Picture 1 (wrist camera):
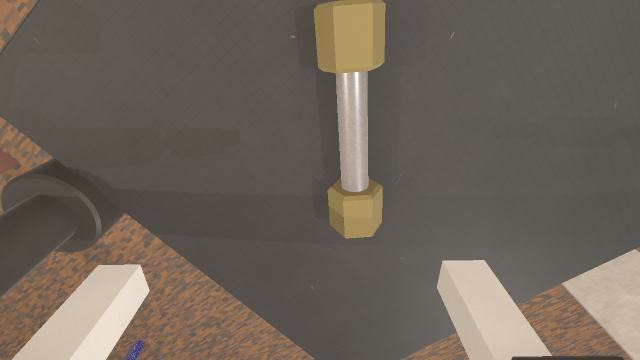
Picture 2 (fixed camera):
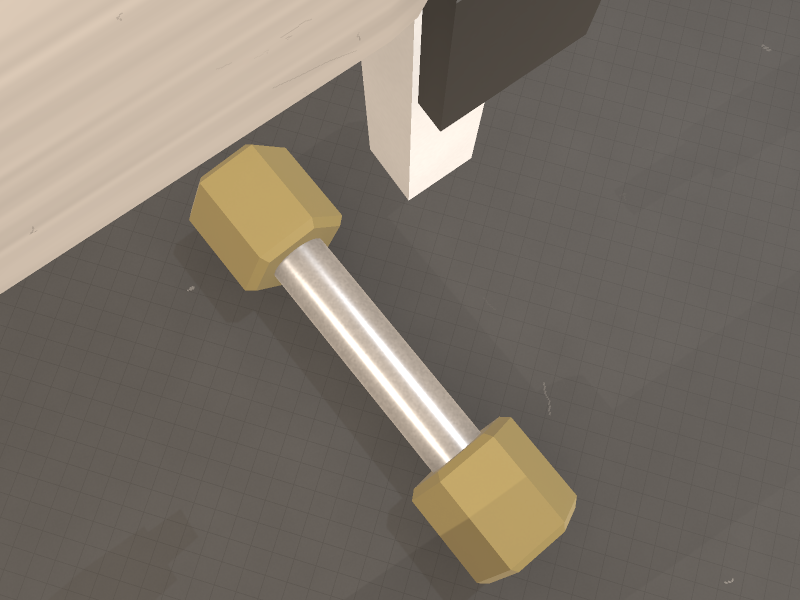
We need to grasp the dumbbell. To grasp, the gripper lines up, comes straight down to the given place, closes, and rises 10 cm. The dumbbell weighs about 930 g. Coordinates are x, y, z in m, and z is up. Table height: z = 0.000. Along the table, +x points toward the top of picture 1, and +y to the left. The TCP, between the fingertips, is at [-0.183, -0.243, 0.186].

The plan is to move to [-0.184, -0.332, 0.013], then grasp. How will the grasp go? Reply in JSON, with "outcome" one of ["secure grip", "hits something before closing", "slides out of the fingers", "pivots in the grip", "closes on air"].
{"outcome": "hits something before closing"}

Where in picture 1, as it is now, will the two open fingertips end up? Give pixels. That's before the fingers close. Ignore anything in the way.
[354, 127] and [471, 125]
